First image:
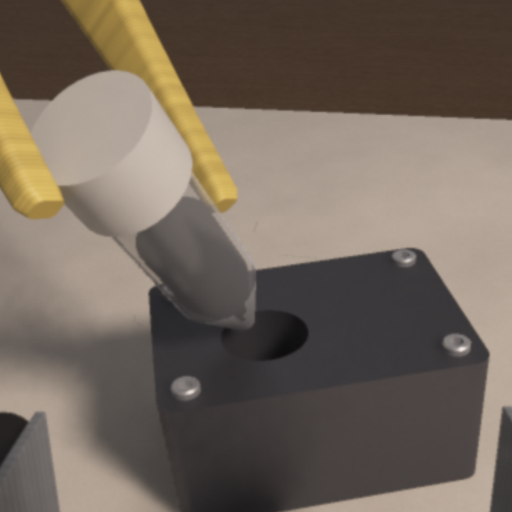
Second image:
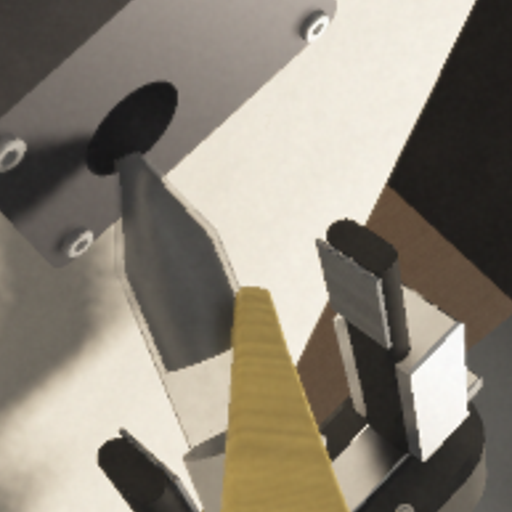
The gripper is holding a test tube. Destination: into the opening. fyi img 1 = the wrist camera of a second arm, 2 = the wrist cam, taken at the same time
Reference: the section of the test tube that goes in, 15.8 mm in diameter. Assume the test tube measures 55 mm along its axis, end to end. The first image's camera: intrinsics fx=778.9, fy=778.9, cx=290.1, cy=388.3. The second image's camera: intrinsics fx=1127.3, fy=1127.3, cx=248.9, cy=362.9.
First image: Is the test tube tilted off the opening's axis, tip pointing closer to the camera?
no

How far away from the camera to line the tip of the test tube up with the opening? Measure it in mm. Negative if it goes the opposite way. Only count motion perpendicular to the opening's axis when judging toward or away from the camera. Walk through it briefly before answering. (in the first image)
The first image: tip at x=245, y=321, opening at x=264, y=334
The second image: tip at x=127, y=156, opening at x=132, y=129
Let g be the gap along the axis, d the offset away from the first image's camera, and s the offset to the right in the first image
s ≈ -3.5 mm
In the first image it looks 2.9 mm out along the axis: 0.82 g + 0.57 d + 0.01 s = 2.9
In the second image it looks 2.1 mm out along the axis: 0.89 g - 0.44 d + 0.1 s = 2.1
Solving: g = 3.1 mm, d = 0.7 mm
So: -0.7

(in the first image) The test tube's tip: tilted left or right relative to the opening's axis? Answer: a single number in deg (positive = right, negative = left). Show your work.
Tip at x=245, y=321
50 mm back along its center line: x=108, y=150
If it were straight, that would be at x=213, y=49
The difference has a component of 108.8 px left
At about 6.89 px/mm, that's 108.8 / 6.89 = 15.8 mm
Its rear end leans asin(15.8 / 50) = 18° that way, so its tip points right
So: +18
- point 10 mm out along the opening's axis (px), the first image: x=260, y=290
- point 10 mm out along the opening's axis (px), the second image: x=178, y=175
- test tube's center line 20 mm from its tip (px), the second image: x=181, y=287
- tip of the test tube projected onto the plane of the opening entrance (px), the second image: x=113, y=142
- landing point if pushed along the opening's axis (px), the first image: x=246, y=334
